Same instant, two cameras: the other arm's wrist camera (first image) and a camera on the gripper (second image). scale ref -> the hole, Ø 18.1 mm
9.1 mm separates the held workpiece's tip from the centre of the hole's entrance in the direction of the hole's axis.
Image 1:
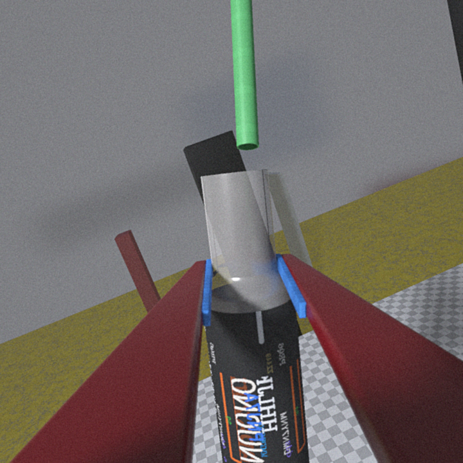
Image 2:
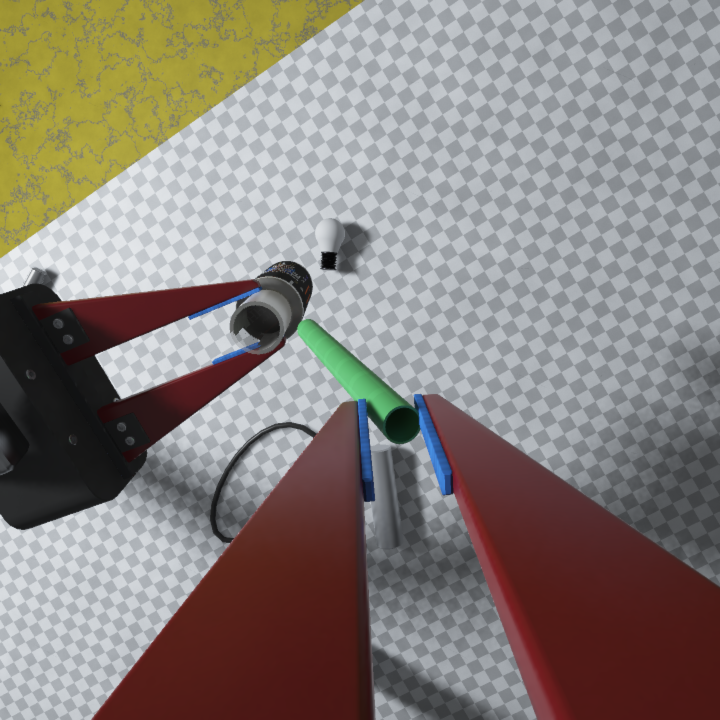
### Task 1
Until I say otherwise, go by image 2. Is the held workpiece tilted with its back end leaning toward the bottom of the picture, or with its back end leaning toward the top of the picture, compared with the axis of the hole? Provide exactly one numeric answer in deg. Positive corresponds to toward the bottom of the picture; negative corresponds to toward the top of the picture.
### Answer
-1
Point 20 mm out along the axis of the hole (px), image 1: (227, 107)
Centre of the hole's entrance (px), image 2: (256, 328)

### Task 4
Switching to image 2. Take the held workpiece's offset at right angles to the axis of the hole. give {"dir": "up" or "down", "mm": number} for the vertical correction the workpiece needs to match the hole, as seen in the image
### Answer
{"dir": "down", "mm": 1}
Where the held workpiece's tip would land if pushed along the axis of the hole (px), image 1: (250, 171)
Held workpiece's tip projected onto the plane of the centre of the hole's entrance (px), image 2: (309, 324)
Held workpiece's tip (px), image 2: (308, 329)
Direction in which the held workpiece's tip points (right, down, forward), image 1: [0.04, 1.00, -0.08]
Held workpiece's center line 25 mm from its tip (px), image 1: (244, 81)

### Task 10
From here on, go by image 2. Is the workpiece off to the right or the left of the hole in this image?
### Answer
The right

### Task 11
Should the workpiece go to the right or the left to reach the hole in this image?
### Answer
The left
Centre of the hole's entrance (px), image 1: (234, 173)
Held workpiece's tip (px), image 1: (248, 146)
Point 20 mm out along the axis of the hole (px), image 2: (248, 340)

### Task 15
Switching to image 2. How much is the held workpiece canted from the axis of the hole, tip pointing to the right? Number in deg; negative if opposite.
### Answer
-14

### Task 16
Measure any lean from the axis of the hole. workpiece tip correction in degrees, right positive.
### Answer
14

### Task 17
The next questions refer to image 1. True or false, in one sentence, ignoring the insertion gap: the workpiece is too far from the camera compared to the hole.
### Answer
True, it is too far from the camera.

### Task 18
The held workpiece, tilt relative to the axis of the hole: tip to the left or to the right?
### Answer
Left

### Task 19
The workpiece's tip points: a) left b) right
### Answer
a
